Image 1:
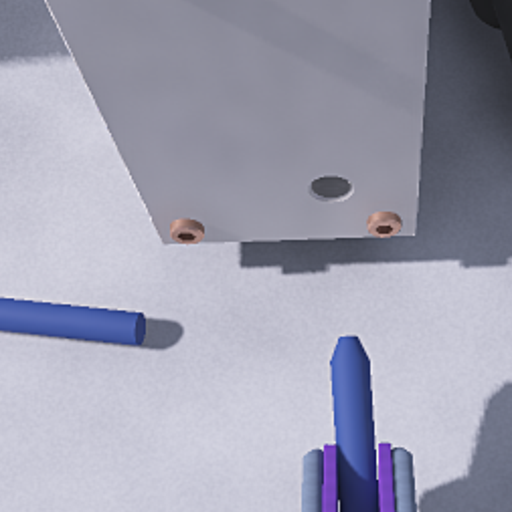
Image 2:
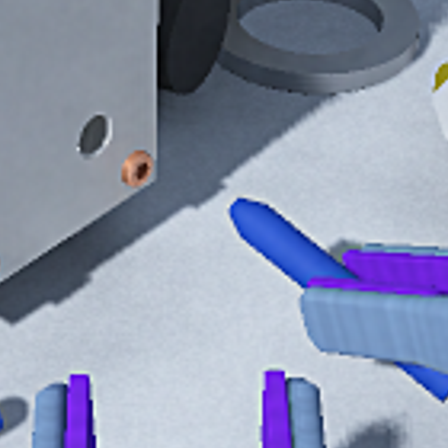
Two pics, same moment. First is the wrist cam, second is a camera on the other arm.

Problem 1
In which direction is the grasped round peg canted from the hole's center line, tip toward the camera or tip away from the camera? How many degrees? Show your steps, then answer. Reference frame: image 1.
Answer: If it were straight, the grasped round peg would be seen about 66° from end-on
It's seen about 83° from end-on
Its tail end leans 83 - 66 = 17° away from the camera, so its tip points toward the camera
Answer: Toward, 17°

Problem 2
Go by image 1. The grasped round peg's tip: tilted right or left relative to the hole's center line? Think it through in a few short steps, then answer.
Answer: Tip at [348, 336]
20 mm back along its center line: [357, 470]
If it were straight, that would be at [351, 466]
The difference has a component of 6.1 px right
At about 6.87 px/mm, that's 6.1 / 6.87 = 0.9 mm
Its tail end leans asin(0.9 / 20) = 3° that way, so its tip points left
Answer: Left

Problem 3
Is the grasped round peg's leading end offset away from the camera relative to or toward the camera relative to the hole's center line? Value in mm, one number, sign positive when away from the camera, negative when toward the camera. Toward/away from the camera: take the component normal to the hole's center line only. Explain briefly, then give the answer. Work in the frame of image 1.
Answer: Image 1: tip at [348, 336], hole at [331, 189]
Image 2: tip at [234, 205], hole at [95, 136]
Let g be the gap along the axis, d the offset away from image 1's camera, and s the offset to the right in image 1
s ≈ 2.1 mm
In image 1 it looks 21.1 mm out along the axis: 0.84 g + 0.54 d = 21.1
In image 2 it looks -0.6 mm across the axis (down is positive): 0.75 d - 0.66 s = -0.6
Solving: g = 24.4 mm, d = 1.0 mm
Answer: +1.0
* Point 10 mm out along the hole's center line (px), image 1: [332, 246]
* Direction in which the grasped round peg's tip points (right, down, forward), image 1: [-0.07, -1.00, -0.01]
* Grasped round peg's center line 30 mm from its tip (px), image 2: [401, 340]
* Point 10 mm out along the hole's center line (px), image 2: [147, 163]
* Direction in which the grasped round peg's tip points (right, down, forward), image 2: [-0.74, -0.64, 0.21]
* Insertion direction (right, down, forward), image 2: [-0.76, -0.47, 0.45]
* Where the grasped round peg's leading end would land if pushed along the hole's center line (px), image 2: [105, 137]
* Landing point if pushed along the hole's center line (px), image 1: [344, 193]

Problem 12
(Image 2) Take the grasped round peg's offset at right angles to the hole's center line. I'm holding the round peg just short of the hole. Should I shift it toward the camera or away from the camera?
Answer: I should shift it toward the camera.

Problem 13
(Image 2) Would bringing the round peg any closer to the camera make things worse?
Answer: No
